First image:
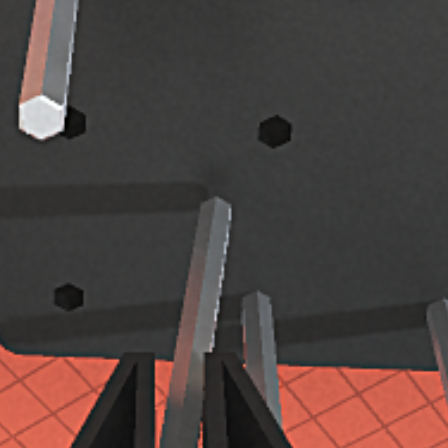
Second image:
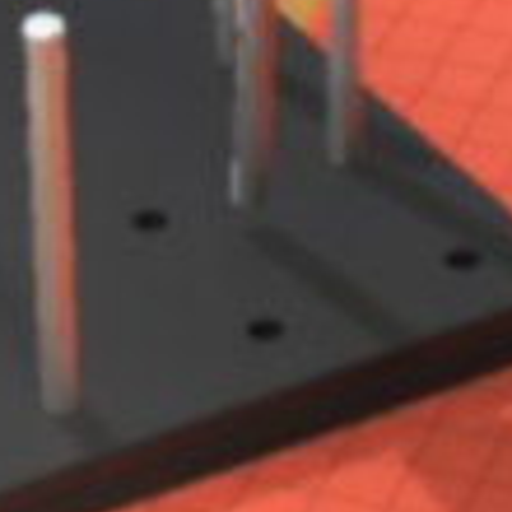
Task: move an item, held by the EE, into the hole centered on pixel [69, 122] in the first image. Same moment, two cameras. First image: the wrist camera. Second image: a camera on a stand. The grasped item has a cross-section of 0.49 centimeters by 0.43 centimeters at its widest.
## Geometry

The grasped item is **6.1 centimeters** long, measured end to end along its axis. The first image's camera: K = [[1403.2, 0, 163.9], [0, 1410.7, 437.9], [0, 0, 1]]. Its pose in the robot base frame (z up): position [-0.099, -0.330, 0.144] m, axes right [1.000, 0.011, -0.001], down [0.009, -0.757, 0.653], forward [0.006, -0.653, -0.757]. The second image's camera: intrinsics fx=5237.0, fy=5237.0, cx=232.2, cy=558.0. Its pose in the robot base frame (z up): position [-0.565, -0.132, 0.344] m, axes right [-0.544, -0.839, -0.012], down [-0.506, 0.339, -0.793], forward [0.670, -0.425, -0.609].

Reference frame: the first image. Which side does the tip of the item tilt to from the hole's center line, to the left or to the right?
Right
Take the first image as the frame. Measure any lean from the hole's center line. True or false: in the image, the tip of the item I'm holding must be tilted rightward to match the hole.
False
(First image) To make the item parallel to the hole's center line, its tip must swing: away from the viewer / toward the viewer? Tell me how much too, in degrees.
1° toward
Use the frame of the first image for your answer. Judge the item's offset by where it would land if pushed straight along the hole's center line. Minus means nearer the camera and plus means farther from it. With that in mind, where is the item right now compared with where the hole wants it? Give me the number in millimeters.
+10.9 mm
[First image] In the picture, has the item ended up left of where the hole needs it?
No
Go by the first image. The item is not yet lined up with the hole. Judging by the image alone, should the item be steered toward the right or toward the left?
Toward the left
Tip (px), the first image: [216, 210]
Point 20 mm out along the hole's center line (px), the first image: [61, 198]
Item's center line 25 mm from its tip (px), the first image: [200, 309]
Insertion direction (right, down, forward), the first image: [0.00, -0.65, 0.76]
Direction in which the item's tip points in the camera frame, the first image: [0.11, -0.63, 0.77]
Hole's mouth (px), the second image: [265, 329]
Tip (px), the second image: [249, 197]
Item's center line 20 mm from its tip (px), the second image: [255, 74]
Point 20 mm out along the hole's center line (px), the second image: [263, 196]
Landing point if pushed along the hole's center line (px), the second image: [250, 224]
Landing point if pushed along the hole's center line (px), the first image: [215, 195]
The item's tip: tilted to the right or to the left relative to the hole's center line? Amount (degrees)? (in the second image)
2° left
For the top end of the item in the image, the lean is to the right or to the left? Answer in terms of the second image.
right
